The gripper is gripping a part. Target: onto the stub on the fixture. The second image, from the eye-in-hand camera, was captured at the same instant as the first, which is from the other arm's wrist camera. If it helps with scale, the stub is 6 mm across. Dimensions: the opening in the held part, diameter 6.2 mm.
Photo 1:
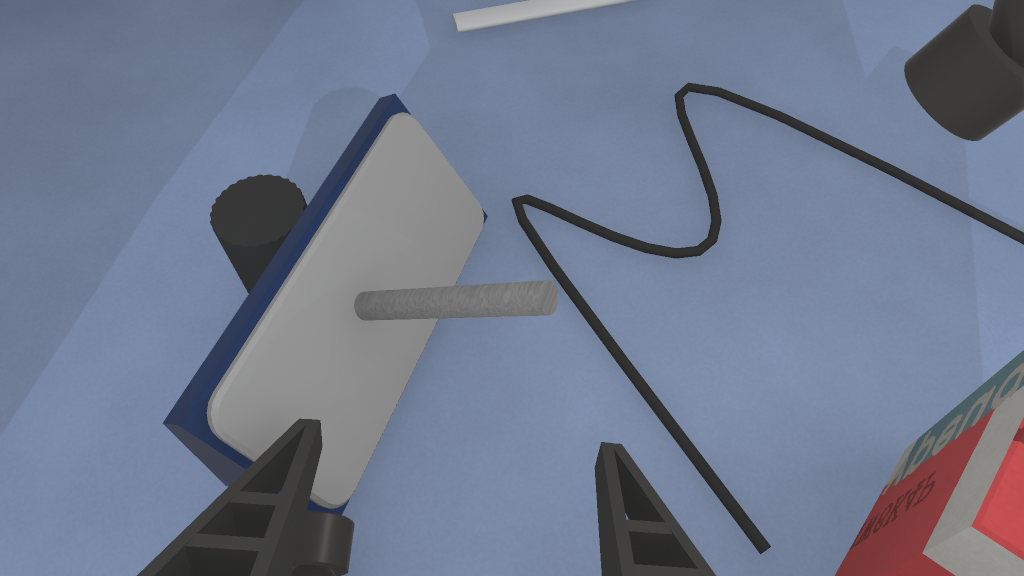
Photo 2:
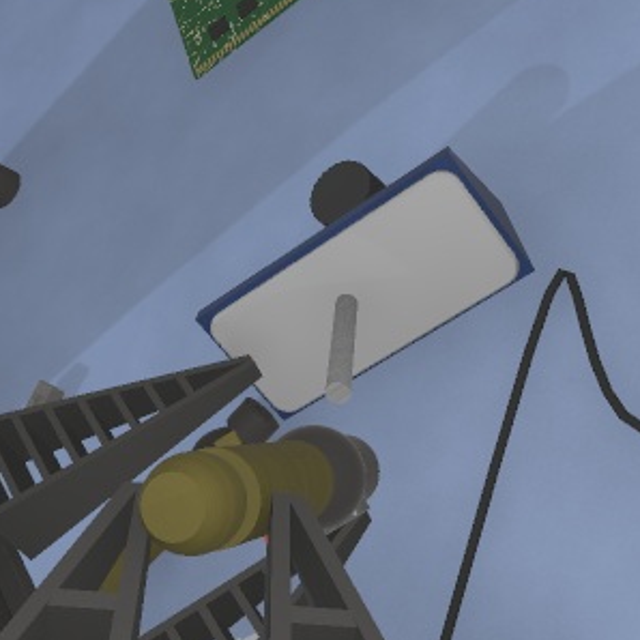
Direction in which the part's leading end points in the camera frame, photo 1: [-0.43, 0.48, 0.76]
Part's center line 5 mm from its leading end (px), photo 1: (980, 70)
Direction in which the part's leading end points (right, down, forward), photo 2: [0.31, 0.12, 0.94]
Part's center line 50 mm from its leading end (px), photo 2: (247, 491)
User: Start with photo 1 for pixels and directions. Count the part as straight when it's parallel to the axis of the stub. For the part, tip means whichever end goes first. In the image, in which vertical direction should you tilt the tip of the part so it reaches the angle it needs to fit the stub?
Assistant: Up
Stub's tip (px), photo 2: (337, 393)
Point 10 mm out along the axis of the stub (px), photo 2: (335, 416)
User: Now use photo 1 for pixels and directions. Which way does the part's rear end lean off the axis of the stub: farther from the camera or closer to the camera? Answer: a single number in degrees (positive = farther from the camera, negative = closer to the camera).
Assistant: -20
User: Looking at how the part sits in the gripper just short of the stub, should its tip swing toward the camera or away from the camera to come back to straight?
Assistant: Its tip should swing 20° toward the camera.
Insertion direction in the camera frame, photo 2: [0.09, -0.44, 0.89]
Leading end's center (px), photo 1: (942, 100)
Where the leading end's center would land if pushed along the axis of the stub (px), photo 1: (538, 169)
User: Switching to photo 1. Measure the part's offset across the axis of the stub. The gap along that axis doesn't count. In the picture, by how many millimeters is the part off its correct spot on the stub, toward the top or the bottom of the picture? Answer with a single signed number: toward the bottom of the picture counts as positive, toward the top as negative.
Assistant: -22 mm
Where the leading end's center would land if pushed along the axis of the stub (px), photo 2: (356, 313)
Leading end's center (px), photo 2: (344, 471)
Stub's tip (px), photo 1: (548, 297)
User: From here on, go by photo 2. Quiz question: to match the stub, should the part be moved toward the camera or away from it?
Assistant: Away from it
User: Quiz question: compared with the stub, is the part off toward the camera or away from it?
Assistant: Toward it
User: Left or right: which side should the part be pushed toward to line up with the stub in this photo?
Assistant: left
